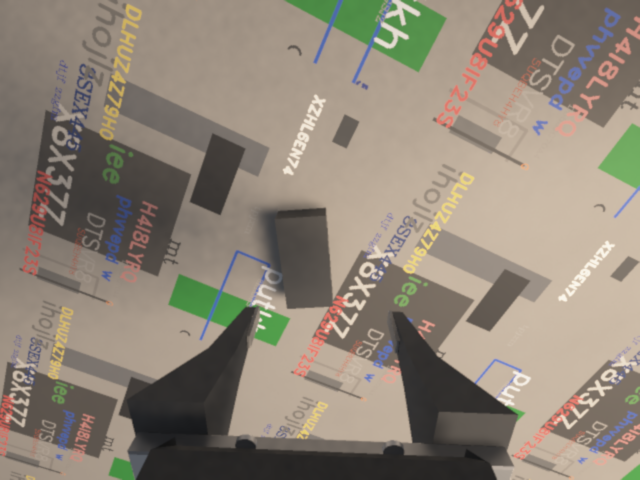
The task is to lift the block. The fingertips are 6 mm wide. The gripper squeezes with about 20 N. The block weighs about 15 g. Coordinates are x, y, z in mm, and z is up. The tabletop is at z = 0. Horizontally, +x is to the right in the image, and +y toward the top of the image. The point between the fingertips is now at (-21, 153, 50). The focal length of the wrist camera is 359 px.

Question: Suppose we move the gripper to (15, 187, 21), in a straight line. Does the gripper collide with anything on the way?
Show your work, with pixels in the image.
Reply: Path of the gripper's tip: (323, 313) to (405, 213)
Height above the table: 50 mm to 21 mm
Nothing is in the way.
Answer: No
